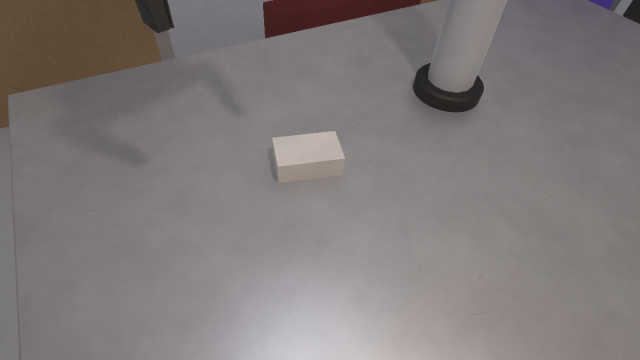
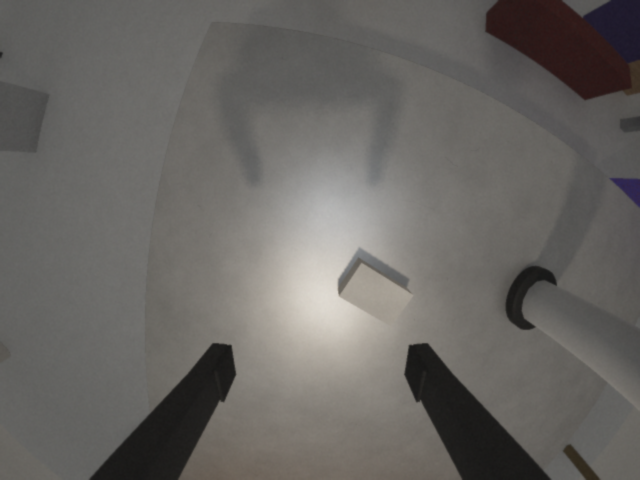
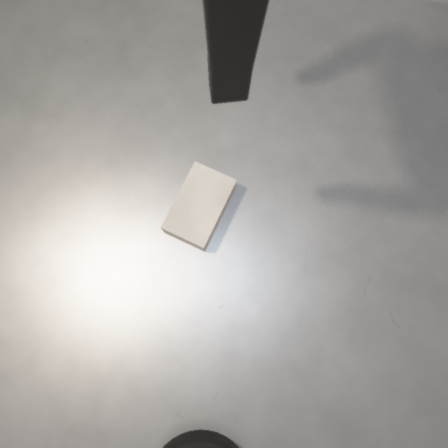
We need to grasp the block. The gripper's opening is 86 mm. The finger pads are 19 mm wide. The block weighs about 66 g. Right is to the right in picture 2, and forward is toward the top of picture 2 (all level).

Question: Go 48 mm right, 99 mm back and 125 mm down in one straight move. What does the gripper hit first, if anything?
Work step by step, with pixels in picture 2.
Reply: Path of the gripper's tip: [320, 363] to [366, 371]
Height above the table: 180 mm to 55 mm
Nothing is in the way.
Answer: Nothing
